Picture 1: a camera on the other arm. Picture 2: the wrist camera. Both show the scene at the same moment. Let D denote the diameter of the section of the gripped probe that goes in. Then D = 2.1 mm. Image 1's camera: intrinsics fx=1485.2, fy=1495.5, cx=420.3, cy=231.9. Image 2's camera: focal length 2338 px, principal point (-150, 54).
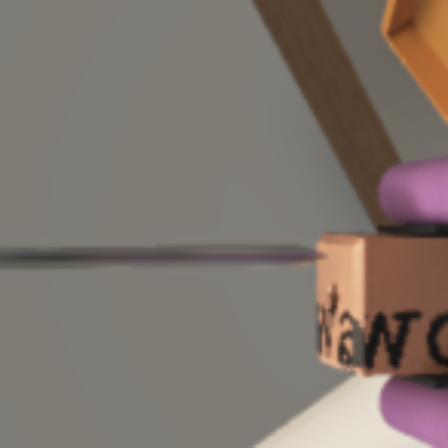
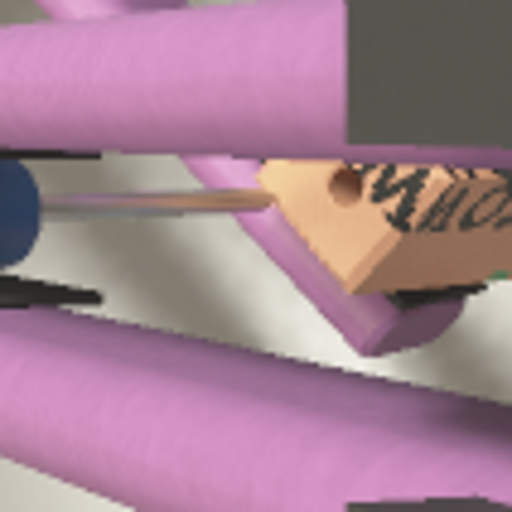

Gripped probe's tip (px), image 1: (327, 255)
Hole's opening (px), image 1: (332, 297)
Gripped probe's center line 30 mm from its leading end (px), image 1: (33, 258)
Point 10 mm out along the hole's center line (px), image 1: (241, 298)
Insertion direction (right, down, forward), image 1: [0.93, 0.00, 0.37]
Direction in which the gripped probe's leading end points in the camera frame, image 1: [0.93, 0.00, 0.37]
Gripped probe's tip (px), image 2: (279, 198)
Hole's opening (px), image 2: (343, 187)
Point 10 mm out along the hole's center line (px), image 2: (275, 190)
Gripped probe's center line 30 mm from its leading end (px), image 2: (54, 208)
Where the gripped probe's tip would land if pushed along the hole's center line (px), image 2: (290, 198)
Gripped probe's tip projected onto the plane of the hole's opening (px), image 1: (342, 255)

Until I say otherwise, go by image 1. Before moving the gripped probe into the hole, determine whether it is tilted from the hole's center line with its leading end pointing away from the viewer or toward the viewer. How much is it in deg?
0 degrees

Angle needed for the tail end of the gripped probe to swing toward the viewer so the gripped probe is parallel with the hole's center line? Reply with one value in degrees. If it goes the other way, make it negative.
0

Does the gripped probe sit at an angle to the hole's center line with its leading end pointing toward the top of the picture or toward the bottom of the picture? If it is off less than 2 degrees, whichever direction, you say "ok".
ok

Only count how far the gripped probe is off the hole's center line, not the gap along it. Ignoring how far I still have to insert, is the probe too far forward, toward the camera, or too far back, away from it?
It's too far forward.

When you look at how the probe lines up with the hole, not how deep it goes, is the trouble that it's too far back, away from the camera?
No

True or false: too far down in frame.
False

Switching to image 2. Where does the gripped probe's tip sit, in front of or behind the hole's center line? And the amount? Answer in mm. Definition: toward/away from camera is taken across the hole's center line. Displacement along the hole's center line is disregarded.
Behind, 5 mm

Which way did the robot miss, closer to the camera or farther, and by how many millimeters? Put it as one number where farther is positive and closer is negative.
+5 mm
